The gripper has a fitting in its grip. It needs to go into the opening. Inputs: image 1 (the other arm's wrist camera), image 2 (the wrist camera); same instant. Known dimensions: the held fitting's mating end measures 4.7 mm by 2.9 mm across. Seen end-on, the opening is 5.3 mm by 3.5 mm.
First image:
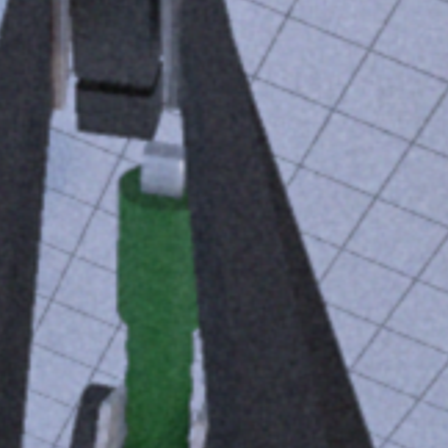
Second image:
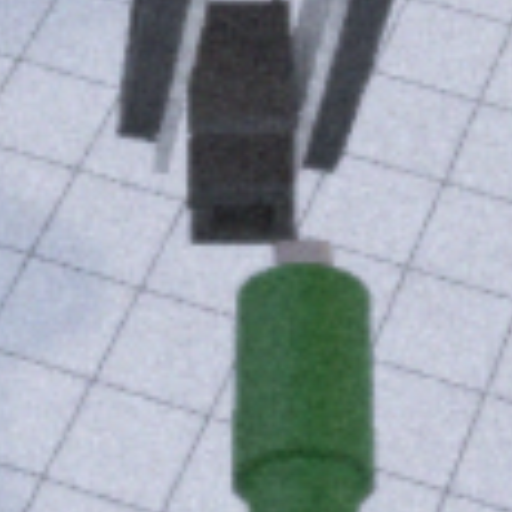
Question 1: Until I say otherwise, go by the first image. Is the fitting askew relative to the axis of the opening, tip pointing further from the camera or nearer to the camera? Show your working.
Tip at [164, 150]
30 mm back along its center line: [159, 350]
If it were straight, that would be at [168, 341]
The difference has a component of 9.2 px nearer to the camera
At about 6.43 px/mm, that's 9.2 / 6.43 = 1.4 mm
Its tail end leans asin(1.4 / 30) = 3° that way, so its tip points further from the camera
So: Further

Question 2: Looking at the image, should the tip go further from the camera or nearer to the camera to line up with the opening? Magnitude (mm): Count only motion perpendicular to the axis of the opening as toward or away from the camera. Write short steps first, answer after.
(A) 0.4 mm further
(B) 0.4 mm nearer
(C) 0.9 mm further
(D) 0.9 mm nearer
The first image: tip at [164, 150], opening at [121, 119]
The second image: tip at [303, 253], opening at [242, 219]
Let g be the gap along the axis, d the offset away from the first image's camera, and s the offset to the right in the first image
s ≈ 4.8 mm
In the first image it looks 3.5 mm out along the axis: 0.78 g - 0.62 d + 0.01 s = 3.5
In the second image it looks 2.8 mm out along the axis: 0.73 g + 0.67 d + 0.15 s = 2.8
Solving: g = 3.7 mm, d = -0.9 mm
So: C

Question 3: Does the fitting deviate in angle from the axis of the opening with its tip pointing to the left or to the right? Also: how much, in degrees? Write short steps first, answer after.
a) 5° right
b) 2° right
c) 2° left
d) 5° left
Tip at [164, 150]
30 mm back along its center line: [159, 350]
If it were straight, that would be at [168, 341]
The difference has a component of 8.9 px to the left
At about 8.11 px/mm, that's 8.9 / 8.11 = 1.1 mm
Its tail end leans asin(1.1 / 30) = 2° that way, so its tip points to the right
So: b

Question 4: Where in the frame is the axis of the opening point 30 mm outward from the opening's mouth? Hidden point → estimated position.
[128, 314]

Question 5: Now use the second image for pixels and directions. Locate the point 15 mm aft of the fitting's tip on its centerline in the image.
[303, 393]

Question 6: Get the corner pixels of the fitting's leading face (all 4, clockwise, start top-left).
[273, 240], [332, 240], [332, 266], [274, 266]

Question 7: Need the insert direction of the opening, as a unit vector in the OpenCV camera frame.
[-0.02, -0.83, 0.56]

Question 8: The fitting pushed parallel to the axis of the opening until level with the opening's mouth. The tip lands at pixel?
[302, 219]

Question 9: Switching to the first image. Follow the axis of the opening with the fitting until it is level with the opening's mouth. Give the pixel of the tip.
[163, 123]
